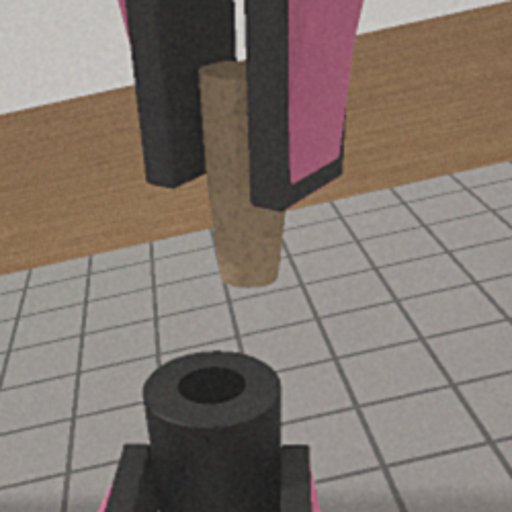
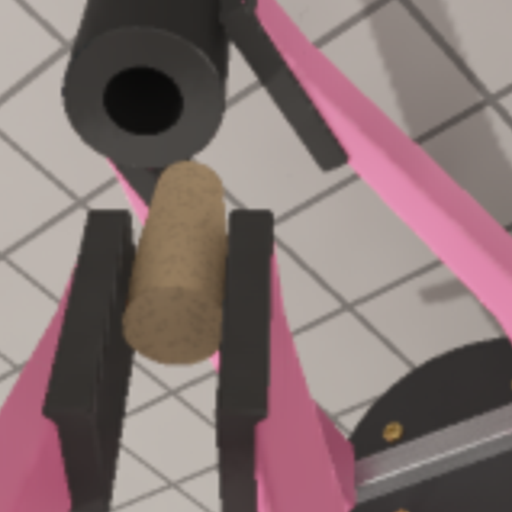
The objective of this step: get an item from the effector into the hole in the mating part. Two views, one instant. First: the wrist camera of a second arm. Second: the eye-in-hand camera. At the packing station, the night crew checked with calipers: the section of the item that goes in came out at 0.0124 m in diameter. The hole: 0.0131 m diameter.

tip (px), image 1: (249, 275)
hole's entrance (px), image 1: (211, 385)
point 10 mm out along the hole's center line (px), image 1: (208, 338)
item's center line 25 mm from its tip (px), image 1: (247, 110)
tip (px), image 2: (190, 188)
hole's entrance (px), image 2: (143, 101)
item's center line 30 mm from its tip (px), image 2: (175, 326)
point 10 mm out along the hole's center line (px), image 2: (136, 135)
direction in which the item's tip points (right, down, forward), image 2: [0.04, -0.62, 0.78]
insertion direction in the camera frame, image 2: [0.05, -0.63, 0.77]
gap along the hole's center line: 24 mm
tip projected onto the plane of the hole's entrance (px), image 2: (200, 100)
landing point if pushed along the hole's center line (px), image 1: (253, 398)
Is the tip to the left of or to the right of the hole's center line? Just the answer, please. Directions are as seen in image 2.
right
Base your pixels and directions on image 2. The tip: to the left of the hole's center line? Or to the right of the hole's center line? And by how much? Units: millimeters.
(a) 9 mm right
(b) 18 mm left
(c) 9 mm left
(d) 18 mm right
a
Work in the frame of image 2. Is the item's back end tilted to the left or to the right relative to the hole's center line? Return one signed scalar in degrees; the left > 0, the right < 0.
0
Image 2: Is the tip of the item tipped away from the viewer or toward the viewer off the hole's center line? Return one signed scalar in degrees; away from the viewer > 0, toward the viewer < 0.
1
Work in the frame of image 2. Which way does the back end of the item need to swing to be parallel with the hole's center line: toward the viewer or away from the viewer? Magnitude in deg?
away, 1 deg
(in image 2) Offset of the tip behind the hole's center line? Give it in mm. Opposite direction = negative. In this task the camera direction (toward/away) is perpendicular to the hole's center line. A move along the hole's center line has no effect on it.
-2
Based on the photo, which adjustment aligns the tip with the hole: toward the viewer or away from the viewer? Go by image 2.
away
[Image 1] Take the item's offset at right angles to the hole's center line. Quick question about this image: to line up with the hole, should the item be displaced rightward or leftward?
It should be displaced leftward.
